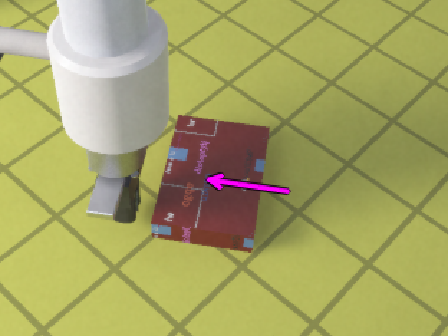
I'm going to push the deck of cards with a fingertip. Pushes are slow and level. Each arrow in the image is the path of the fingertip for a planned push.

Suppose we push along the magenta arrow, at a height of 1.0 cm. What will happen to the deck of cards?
It slides along with almost no turn.
